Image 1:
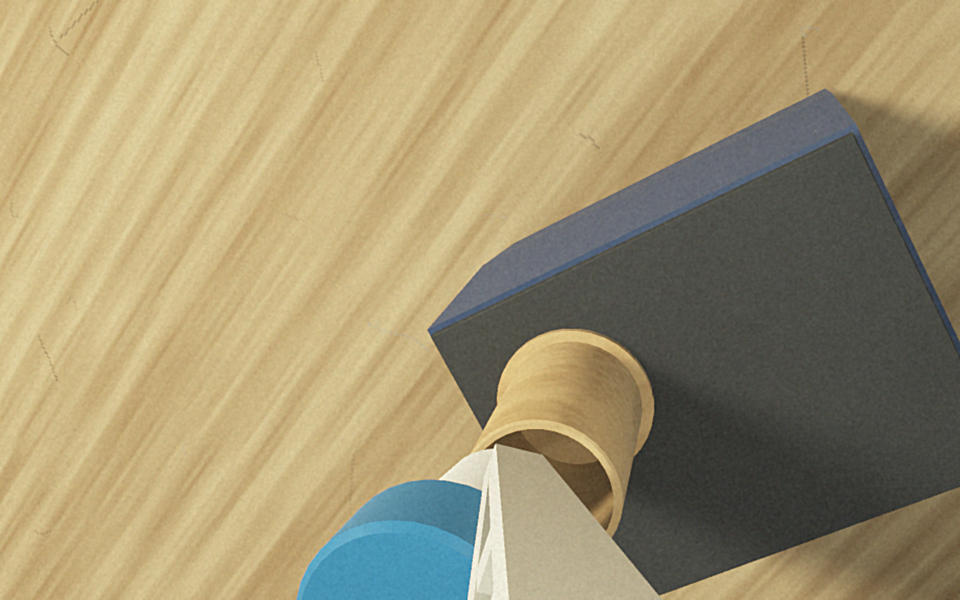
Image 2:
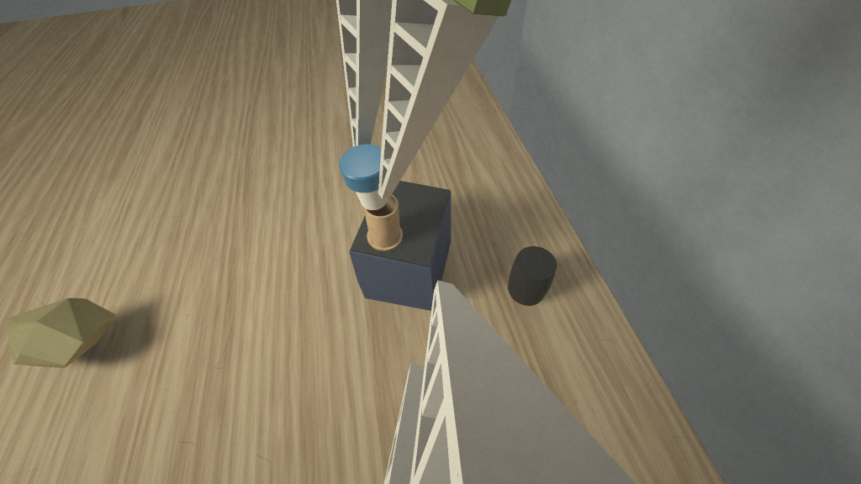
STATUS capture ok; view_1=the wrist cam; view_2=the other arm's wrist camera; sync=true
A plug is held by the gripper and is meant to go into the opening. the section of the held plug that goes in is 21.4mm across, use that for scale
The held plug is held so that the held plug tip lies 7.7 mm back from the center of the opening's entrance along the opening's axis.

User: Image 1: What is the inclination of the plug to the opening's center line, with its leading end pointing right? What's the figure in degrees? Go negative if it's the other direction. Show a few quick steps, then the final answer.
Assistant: Leading end at (502, 509)
20 mm back along its center line: (458, 574)
If it were straight, that would be at (471, 580)
The difference has a component of 14.3 px left
At about 7.82 px/mm, that's 14.3 / 7.82 = 1.8 mm
Its tail end leans asin(1.8 / 20) = 5° that way, so its leading end points right
So: 5
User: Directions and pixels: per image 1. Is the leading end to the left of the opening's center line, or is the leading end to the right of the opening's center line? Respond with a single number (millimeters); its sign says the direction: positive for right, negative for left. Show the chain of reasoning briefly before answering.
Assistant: Leading end at (502, 509), opening at (540, 496)
Gap along the axis ≈ 7.7 mm
Pushed straight in, it lands at (512, 486)
Its miss has a component of 29.7 px left
Scale that way ≈ 6.64 px/mm
Offset = 29.7 / 6.64 = 4.5 mm
So: -4.5
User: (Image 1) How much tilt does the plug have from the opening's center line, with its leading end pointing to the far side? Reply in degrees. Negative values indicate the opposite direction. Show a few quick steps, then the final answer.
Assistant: Leading end at (502, 509)
20 mm back along its center line: (458, 574)
If it were straight, that would be at (471, 580)
The difference has a component of 0.2 px to the near side
At about 6.71 px/mm, that's 0.2 / 6.71 = 0.0 mm
Its tail end leans asin(0.0 / 20) = 0° that way
So: 0
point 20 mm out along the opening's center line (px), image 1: (515, 562)
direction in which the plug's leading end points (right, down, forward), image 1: [0.30, -0.24, 0.92]
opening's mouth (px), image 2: (381, 204)
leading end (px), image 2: (374, 199)
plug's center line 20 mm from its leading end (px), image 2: (368, 179)
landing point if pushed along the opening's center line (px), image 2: (375, 206)
